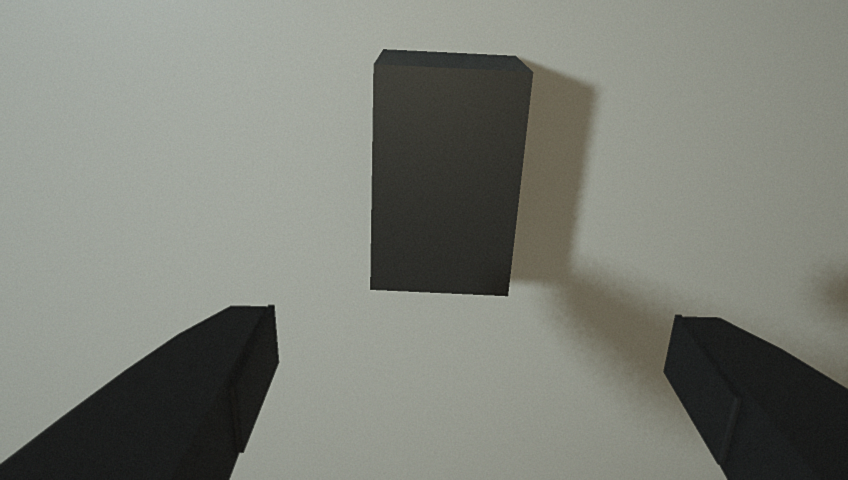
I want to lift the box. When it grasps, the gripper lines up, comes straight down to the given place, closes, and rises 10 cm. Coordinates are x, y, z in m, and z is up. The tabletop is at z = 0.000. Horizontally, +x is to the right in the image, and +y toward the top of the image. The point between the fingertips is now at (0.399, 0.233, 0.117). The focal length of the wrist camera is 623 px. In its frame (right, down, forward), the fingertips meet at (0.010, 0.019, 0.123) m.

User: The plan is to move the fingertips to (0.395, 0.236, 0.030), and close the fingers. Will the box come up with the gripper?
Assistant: Yes

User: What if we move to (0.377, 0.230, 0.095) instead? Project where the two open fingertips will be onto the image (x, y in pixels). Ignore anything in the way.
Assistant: (206, 294) and (538, 302)

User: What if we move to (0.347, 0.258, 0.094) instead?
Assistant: (50, 173) and (406, 182)

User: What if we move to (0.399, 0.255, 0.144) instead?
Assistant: (221, 299) and (756, 312)

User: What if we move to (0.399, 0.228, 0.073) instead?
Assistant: (317, 261) and (606, 268)
